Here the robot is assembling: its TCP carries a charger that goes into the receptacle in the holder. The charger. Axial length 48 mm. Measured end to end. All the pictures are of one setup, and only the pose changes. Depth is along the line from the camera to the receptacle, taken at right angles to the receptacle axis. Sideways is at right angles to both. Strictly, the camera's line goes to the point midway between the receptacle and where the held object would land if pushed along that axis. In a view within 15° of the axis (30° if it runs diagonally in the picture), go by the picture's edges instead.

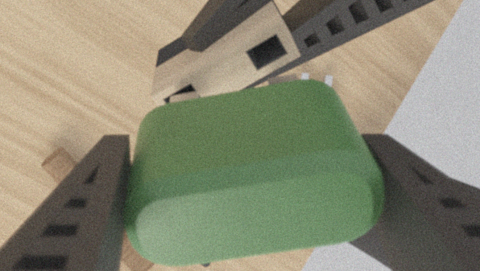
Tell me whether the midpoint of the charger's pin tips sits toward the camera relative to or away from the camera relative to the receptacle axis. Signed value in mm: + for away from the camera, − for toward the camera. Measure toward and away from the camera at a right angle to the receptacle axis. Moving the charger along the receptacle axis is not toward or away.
+2.9

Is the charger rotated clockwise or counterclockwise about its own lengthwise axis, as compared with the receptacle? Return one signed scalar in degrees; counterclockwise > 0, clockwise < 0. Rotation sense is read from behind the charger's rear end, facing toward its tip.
-21

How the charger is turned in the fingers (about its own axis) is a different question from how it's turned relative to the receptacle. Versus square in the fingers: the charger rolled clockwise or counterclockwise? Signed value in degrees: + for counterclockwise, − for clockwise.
+11

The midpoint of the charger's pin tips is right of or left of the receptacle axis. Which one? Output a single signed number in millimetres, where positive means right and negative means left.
+1.7

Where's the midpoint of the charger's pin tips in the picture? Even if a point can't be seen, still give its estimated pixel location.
(233, 92)

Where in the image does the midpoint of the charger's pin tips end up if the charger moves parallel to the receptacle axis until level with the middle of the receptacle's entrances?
(232, 87)

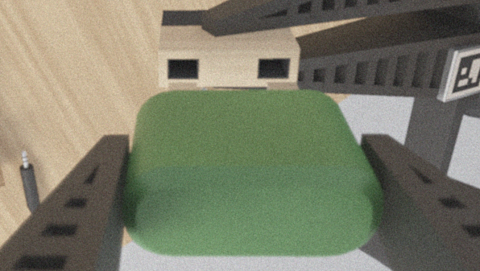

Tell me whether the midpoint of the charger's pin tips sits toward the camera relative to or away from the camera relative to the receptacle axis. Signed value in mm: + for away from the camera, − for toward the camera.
0.0

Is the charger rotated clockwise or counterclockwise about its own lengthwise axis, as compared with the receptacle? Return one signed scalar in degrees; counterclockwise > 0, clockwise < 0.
0

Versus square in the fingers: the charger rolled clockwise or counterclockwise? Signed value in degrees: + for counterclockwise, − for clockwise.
0

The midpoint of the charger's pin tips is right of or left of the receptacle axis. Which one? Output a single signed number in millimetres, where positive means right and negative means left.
0.0

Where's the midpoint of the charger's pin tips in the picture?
(231, 89)

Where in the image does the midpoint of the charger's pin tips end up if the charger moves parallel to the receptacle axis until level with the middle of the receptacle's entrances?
(228, 69)

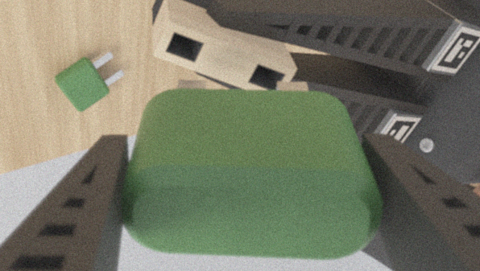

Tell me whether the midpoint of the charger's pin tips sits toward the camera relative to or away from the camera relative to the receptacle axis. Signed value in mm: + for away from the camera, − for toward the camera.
+1.4

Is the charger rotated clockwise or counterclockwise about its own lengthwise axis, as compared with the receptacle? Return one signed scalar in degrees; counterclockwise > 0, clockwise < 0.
+24

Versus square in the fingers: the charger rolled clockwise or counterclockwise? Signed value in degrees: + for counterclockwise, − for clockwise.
0

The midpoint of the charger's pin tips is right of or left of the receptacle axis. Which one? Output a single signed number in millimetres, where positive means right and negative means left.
+1.7

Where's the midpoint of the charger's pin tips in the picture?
(241, 88)

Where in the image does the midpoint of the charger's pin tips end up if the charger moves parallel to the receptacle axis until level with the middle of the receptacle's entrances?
(234, 66)

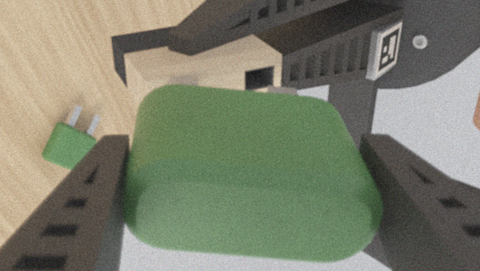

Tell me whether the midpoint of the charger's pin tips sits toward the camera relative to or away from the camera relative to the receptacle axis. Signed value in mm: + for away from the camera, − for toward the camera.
+0.1

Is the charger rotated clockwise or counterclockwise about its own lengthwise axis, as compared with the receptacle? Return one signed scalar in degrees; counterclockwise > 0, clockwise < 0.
-8

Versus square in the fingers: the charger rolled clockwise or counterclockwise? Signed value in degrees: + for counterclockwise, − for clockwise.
-6

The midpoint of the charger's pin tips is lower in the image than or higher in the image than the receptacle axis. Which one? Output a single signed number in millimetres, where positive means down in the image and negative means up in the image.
-2.0

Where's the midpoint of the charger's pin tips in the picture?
(231, 89)

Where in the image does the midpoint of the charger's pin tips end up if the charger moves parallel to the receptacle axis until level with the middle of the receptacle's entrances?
(222, 81)

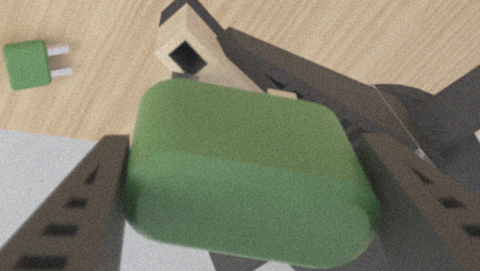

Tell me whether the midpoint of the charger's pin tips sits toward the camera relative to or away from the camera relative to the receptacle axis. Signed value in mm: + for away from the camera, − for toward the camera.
-1.7

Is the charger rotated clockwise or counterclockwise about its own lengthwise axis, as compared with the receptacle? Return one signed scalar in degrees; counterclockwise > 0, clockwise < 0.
+37

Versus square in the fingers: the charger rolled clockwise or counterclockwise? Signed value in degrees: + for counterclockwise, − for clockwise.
-12

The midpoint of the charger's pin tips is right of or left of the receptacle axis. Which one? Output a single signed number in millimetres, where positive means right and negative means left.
+2.8

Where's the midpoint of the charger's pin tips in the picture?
(231, 89)

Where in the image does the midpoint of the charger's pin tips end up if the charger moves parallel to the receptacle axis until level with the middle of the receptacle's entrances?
(230, 84)

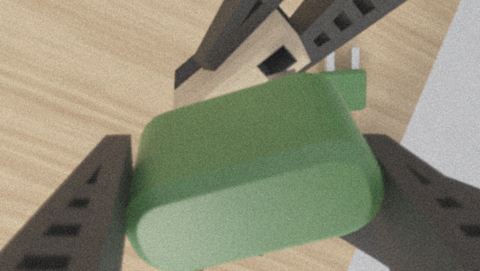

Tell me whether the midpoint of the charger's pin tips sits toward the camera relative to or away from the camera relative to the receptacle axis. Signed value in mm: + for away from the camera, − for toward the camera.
-2.1

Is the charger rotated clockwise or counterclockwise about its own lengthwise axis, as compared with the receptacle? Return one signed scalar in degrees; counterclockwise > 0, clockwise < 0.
-23

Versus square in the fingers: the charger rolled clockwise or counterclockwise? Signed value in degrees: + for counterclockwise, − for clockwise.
+18

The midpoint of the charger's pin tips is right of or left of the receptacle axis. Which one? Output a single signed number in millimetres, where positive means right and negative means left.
-1.0

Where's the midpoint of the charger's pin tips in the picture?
(235, 93)

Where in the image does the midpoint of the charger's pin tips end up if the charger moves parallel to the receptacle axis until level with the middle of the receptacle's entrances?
(233, 85)

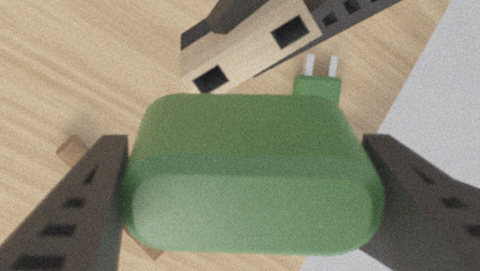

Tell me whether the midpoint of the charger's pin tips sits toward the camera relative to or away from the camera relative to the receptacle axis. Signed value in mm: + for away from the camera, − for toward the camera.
+5.1

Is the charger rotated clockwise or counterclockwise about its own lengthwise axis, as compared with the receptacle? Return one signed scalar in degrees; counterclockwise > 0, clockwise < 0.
-34

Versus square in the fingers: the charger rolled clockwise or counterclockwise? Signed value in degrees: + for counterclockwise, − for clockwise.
0

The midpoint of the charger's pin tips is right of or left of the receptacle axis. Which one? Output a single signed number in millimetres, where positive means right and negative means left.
-4.4

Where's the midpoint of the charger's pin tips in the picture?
(239, 101)

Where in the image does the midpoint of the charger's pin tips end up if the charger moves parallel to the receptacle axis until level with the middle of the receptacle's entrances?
(235, 80)
